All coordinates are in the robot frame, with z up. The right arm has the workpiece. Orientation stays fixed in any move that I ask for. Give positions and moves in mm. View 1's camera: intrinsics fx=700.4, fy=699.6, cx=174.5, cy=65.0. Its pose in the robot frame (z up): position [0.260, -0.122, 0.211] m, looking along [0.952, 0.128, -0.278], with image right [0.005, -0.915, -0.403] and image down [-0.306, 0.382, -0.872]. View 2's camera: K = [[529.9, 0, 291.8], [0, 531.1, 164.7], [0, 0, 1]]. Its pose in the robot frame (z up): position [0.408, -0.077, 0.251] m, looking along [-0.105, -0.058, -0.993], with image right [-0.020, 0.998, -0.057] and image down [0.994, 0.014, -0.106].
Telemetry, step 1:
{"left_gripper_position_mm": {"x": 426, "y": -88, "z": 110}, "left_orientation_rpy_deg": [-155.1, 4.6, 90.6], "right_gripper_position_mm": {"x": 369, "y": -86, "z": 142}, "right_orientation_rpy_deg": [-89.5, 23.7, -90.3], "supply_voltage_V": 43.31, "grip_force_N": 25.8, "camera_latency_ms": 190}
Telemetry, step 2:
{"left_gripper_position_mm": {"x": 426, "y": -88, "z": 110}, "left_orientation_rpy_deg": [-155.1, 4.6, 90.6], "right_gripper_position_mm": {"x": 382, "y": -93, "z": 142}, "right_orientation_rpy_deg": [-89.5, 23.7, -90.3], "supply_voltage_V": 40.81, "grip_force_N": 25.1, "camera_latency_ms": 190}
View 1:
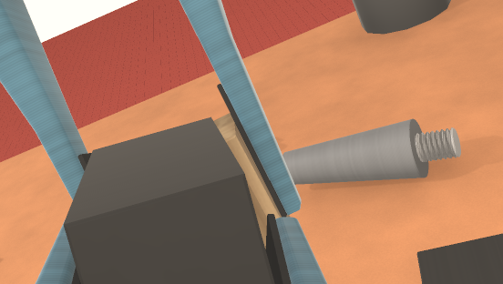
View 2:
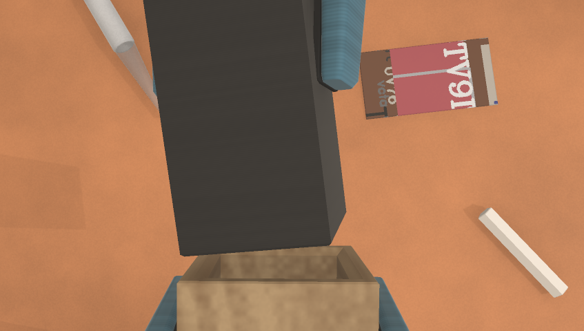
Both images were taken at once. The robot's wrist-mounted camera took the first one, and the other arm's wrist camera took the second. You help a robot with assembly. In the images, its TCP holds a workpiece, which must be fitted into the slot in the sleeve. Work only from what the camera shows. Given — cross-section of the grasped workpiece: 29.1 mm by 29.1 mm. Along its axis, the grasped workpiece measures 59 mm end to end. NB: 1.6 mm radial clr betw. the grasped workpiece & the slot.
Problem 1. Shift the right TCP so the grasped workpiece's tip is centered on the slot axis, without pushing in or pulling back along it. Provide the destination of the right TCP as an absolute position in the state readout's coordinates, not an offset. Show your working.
Now at {"x": 382, "y": -93, "z": 142}
Move by {"x": -3, "y": 0, "z": -19}
x: 382 - 3 = 379
y: -93 + 0 = -93
z: 142 - 19 = 123
So: {"x": 379, "y": -93, "z": 123}
